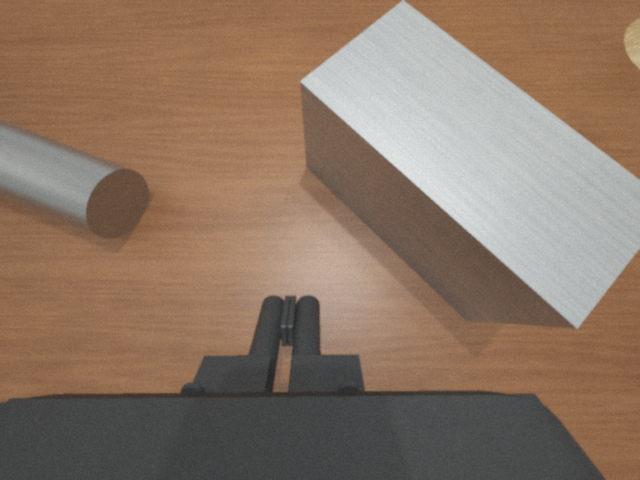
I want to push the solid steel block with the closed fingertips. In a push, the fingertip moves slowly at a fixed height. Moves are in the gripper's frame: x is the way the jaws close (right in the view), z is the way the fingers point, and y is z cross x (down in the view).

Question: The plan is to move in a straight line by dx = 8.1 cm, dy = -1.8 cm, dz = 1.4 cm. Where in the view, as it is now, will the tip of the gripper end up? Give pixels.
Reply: (484, 248)

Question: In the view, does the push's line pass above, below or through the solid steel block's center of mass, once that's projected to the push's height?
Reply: Below it

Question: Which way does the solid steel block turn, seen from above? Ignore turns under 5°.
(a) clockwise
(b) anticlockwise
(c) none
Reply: b

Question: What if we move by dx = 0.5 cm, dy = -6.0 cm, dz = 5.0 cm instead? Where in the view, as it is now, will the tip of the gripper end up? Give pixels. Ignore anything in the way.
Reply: (305, 134)
